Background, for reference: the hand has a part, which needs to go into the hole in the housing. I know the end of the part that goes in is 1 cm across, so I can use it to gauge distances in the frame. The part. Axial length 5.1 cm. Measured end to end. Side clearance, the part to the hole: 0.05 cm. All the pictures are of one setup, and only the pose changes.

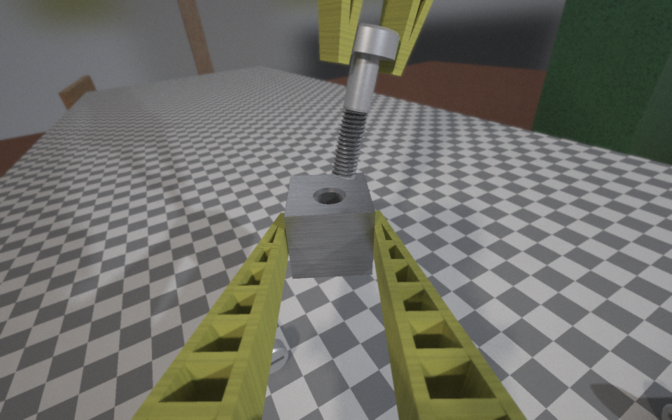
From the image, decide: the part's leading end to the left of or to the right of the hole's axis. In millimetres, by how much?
5.8 mm right
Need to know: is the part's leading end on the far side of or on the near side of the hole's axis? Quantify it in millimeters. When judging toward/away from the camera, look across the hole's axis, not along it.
2.8 mm to the near side

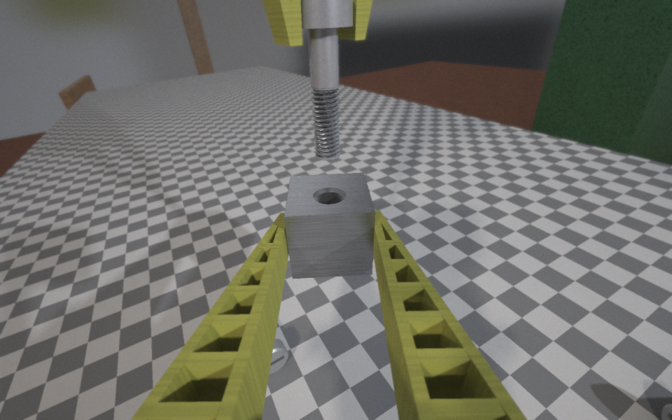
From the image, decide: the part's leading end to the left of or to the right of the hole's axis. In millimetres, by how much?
0.0 mm
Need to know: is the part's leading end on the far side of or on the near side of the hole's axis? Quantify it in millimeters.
0.1 mm to the far side

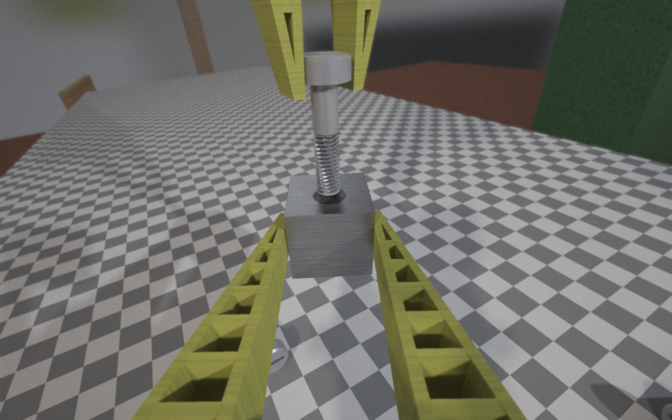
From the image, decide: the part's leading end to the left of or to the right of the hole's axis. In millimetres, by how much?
0.3 mm left
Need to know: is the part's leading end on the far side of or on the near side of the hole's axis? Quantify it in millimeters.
0.3 mm to the far side

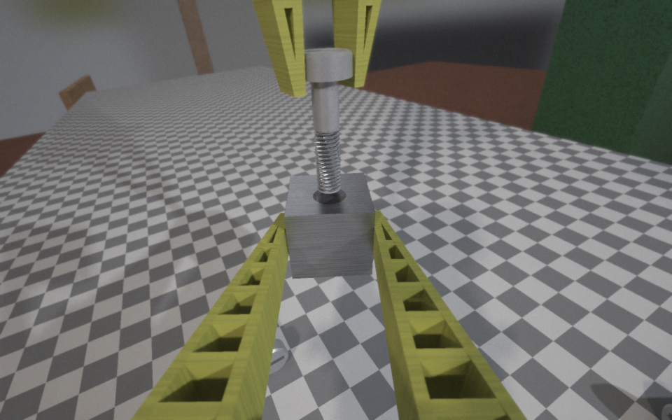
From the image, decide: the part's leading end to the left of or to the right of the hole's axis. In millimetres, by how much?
0.0 mm
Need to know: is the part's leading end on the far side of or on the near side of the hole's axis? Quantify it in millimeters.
0.0 mm

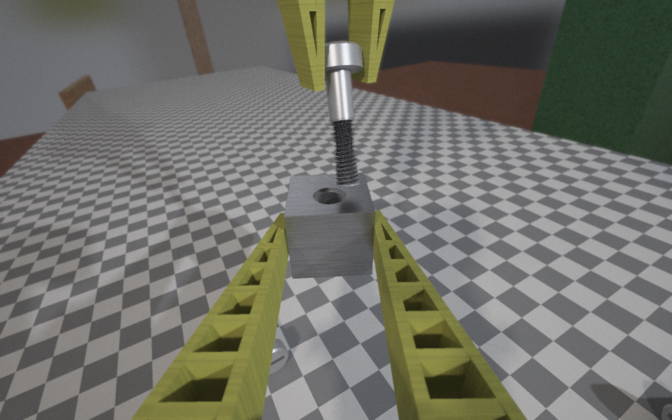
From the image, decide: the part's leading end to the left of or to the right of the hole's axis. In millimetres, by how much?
7.8 mm right
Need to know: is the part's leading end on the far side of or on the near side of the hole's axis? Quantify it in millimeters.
1.6 mm to the near side

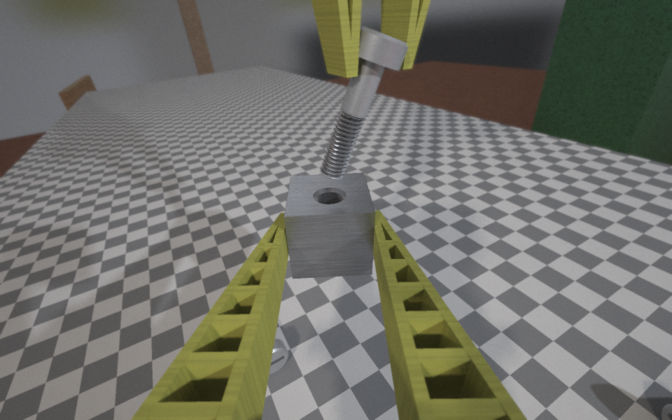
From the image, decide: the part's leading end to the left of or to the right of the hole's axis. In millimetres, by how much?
1.0 mm right
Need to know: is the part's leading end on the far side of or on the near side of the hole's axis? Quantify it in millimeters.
1.6 mm to the near side

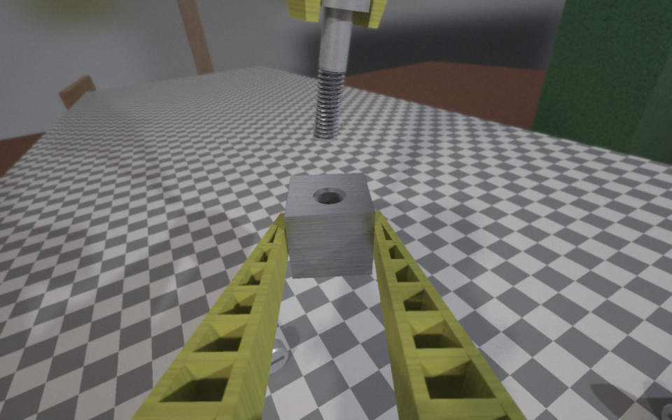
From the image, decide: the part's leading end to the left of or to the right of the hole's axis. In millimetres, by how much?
0.9 mm left
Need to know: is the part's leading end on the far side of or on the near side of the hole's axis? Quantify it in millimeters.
5.8 mm to the far side

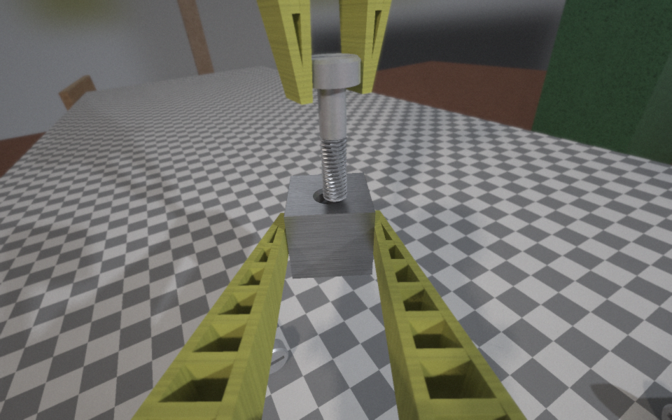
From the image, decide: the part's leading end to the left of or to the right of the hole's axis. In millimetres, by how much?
2.3 mm right
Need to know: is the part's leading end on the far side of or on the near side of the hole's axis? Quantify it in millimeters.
4.1 mm to the near side
